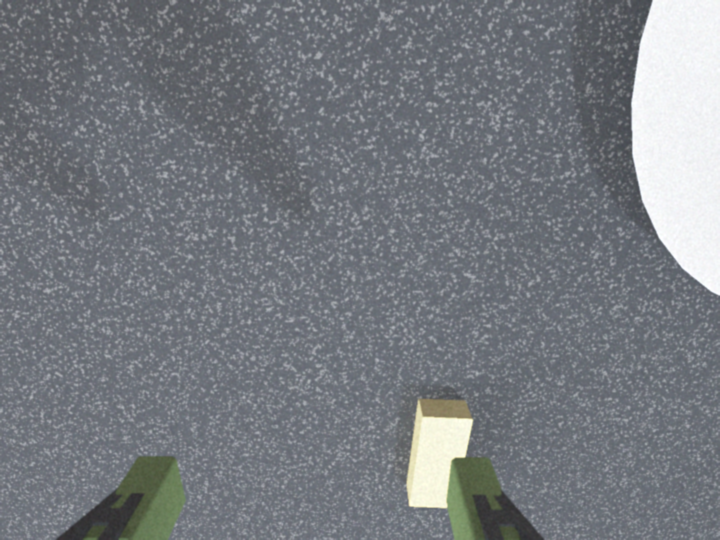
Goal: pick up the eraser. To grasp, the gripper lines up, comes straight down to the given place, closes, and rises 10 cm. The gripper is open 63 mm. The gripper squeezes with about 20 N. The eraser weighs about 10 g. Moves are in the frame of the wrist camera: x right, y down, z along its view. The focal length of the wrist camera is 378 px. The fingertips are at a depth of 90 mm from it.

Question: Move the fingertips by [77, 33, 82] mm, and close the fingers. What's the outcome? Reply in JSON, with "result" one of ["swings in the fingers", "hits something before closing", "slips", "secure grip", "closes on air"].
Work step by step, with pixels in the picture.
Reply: Open fingertips: [436, 451] and [574, 451]
Their height above the table: 6 mm
Way in: a finger hits the eraser at [436, 448].
Answer: {"result": "hits something before closing"}

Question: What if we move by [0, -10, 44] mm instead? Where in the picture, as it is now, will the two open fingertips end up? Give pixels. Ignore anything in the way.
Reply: [240, 380] and [419, 381]

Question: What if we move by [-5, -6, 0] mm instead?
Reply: [160, 453] and [426, 454]
